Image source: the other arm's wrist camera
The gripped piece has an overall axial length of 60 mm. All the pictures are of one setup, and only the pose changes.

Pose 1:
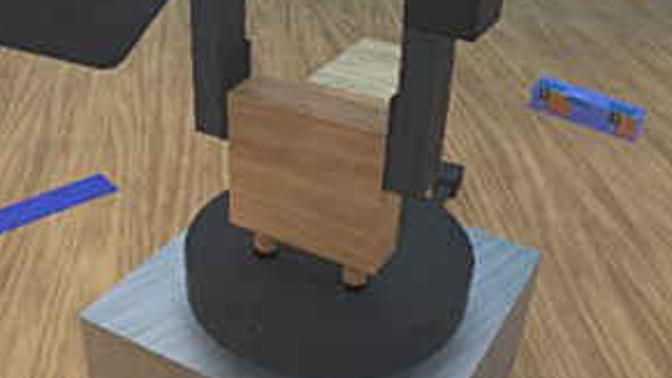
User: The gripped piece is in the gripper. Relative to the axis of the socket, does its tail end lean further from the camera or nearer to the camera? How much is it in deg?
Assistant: 0°
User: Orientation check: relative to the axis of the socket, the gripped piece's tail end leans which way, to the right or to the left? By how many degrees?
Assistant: 0°
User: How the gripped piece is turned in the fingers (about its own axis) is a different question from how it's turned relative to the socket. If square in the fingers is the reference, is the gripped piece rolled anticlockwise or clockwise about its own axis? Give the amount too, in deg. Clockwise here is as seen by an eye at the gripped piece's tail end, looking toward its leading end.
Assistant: 0°
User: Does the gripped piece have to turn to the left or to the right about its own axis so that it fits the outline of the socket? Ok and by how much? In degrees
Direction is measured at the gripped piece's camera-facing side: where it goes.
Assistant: 0°
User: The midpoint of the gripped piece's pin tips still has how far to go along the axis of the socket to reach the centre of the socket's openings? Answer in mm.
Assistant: 2.3 mm

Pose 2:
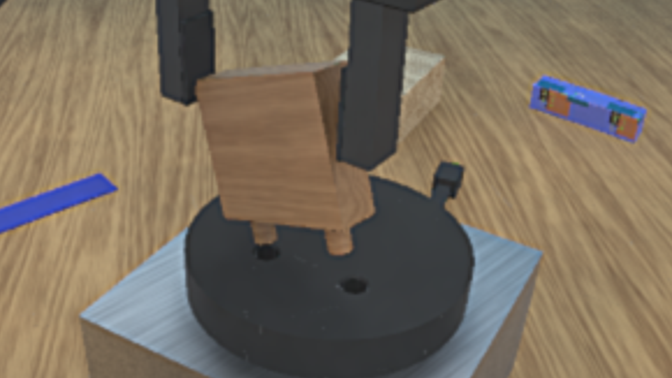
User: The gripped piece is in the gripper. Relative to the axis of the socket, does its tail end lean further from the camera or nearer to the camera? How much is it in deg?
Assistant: 16° further
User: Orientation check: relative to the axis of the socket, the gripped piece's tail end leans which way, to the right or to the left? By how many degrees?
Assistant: 13° left
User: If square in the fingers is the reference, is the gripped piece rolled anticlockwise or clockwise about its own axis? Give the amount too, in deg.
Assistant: 7° clockwise
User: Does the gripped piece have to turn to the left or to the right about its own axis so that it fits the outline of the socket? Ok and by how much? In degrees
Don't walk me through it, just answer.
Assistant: 11° right
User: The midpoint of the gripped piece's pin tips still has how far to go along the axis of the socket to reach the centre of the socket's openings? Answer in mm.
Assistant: 9.2 mm

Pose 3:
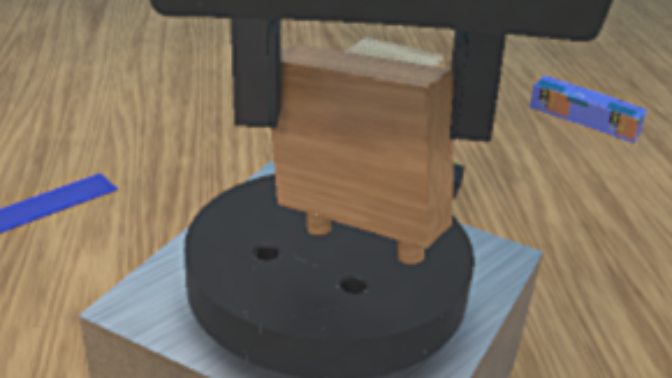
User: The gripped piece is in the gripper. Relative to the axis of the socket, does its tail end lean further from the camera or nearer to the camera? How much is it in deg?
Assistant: 3° further
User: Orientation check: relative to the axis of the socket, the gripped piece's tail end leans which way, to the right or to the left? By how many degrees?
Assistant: 6° left
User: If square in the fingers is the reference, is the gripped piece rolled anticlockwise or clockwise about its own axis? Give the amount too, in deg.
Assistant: 32° clockwise
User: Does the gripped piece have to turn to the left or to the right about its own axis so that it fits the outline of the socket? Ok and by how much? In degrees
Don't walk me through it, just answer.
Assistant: 6° right
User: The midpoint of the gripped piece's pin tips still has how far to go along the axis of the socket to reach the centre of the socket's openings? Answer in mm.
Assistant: 19.5 mm

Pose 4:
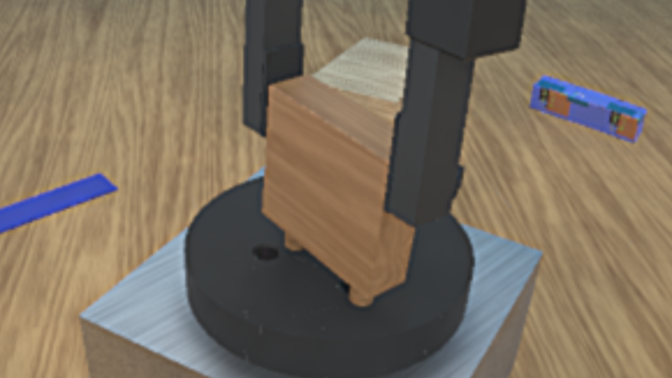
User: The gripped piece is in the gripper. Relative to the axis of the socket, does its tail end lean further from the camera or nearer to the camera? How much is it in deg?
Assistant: 2° nearer
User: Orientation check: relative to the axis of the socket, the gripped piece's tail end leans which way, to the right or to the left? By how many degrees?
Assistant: 3° right
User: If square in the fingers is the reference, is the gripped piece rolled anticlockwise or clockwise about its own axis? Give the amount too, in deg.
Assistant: 0°
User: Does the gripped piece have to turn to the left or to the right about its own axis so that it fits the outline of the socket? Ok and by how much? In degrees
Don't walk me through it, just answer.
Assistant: 21° right
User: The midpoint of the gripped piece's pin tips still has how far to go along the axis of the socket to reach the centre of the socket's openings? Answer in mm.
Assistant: 1.3 mm

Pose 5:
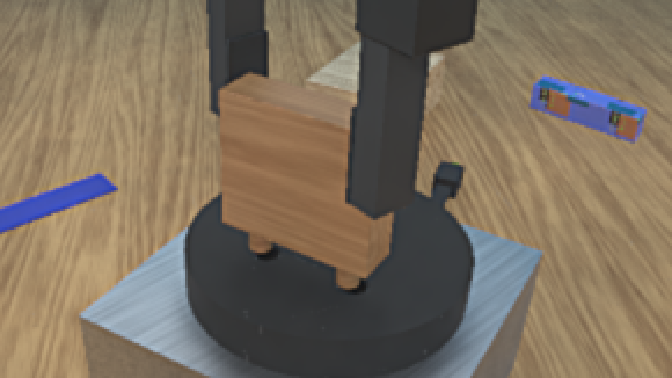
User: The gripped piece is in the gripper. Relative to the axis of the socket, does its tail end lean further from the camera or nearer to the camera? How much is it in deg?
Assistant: 1° nearer
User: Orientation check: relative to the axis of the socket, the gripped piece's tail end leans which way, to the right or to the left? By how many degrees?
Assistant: 0°
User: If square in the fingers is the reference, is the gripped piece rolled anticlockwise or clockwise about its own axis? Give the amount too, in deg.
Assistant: 20° anticlockwise
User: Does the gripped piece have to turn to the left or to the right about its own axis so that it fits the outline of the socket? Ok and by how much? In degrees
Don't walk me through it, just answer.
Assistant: 2° right
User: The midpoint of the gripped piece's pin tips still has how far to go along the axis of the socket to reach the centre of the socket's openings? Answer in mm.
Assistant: 4.2 mm

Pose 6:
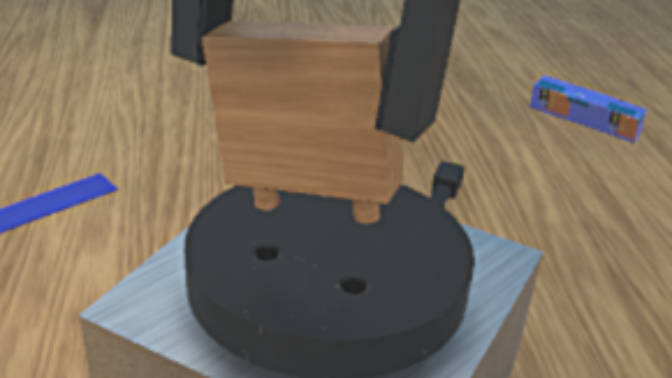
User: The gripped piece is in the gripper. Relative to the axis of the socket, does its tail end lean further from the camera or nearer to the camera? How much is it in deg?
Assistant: 3° further
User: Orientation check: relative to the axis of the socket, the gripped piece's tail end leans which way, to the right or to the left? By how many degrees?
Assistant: 7° left
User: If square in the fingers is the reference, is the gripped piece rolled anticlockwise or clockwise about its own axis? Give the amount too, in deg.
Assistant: 7° anticlockwise
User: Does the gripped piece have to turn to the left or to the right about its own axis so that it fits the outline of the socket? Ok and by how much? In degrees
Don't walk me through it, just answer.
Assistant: 7° left
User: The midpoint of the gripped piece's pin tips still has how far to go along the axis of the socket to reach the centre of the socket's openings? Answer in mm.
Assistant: 26.4 mm

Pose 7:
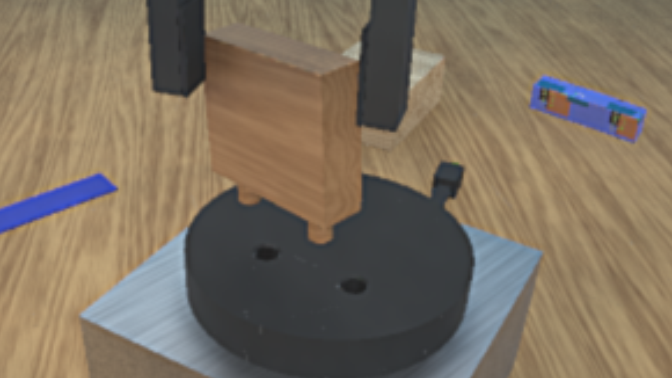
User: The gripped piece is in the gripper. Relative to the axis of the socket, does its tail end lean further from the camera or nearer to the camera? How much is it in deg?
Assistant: 2° further
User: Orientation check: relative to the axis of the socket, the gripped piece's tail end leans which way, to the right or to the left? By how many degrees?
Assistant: 4° left
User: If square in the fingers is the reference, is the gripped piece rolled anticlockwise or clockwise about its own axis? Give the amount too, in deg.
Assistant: 29° clockwise
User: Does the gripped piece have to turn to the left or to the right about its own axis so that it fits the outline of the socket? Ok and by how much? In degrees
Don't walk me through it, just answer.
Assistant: 17° right
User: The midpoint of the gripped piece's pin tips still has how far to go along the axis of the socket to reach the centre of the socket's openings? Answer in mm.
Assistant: 18.8 mm

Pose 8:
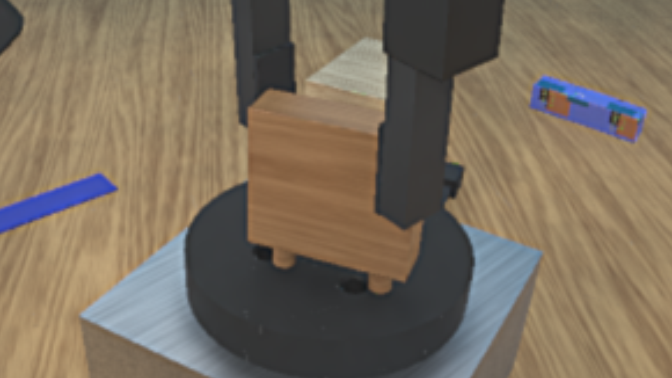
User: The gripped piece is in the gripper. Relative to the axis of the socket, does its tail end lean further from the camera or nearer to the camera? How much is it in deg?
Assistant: 0°
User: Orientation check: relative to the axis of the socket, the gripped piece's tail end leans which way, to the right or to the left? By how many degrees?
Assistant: 0°
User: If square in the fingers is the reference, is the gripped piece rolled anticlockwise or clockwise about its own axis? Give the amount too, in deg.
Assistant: 29° anticlockwise
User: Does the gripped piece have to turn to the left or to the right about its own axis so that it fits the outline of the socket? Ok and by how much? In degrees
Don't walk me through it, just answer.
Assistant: 9° left
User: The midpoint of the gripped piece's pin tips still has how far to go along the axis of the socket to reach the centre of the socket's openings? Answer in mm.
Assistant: 0.1 mm
